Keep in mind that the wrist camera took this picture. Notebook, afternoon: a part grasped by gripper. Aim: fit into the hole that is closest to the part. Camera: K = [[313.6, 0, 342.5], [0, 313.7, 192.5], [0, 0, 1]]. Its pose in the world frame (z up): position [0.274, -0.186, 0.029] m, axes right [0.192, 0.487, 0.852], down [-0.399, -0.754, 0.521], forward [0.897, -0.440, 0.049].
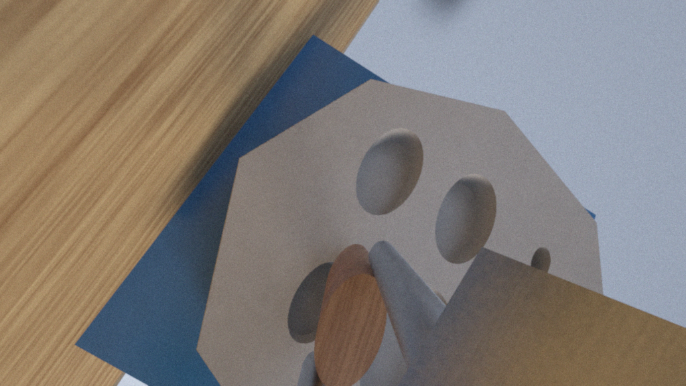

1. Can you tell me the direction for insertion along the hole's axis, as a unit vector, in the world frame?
[0.72, -0.69, 0.00]

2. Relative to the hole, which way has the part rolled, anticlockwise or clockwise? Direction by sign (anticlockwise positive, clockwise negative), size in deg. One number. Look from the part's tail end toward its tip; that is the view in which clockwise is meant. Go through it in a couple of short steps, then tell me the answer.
Across its tip, its midline runs from [328, 274] to [368, 287]
Matched to the hole, that would run from [330, 270] to [366, 291]
So it's rolled about 13° anticlockwise
So: +13

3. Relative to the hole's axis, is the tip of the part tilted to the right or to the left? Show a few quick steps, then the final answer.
Tip at [348, 280]
50 mm back along its center line: [349, 320]
If it were straight, that would be at [377, 284]
The difference has a component of 26.5 px to the left
At about 2.66 px/mm, that's 26.5 / 2.66 = 10.0 mm
Its tail end leans asin(10.0 / 50) = 12° that way, so its tip points to the right
So: right

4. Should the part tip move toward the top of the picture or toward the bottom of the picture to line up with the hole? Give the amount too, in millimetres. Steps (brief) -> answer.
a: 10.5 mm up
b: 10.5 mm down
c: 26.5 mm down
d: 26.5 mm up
Tip at [348, 280], hole at [318, 301]
Gap along the axis ≈ 7.8 mm
Pushed straight in, it lands at [345, 280]
Its miss has a component of 20.6 px toward the top of the picture
Scale that way ≈ 1.96 px/mm
Offset = 20.6 / 1.96 = 10.5 mm
So: b

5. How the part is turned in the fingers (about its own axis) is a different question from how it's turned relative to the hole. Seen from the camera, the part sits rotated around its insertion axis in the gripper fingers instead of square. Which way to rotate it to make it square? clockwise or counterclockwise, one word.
clockwise

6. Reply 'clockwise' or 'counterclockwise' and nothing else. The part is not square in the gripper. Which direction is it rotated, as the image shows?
counterclockwise

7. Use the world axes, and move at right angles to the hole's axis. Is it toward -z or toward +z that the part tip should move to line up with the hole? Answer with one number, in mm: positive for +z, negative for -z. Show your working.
Move to the right ≈ -14.3 mm, along [0.34, 0.36, 0.87]
Move toward the bottom of the picture ≈ 10.5 mm, along [-0.60, -0.63, 0.49]
z: -14.3 × 0.87 + 10.5 × 0.49 = -7.3 mm
So: -7.3

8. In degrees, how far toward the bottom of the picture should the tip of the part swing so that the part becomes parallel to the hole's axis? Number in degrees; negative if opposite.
+14

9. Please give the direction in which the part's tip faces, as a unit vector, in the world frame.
[0.90, -0.43, 0.05]

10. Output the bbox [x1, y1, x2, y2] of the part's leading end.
[325, 243, 371, 317]

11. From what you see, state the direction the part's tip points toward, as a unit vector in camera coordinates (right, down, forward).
[0.01, 0.00, 1.00]
